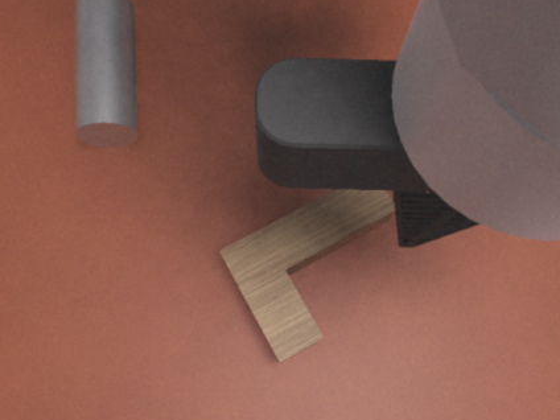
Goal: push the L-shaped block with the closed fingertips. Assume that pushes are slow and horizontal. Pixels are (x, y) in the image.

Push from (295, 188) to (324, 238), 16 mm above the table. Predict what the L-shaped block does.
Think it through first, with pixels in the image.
In the image, it goes mostly down.
The center of mass is at (300, 259).
The push's line passes right of the center of mass.
Pushing down, right of the center of mass, turns it clockwise.
Answer: It slides, and turns clockwise by about 20° (seen from above).
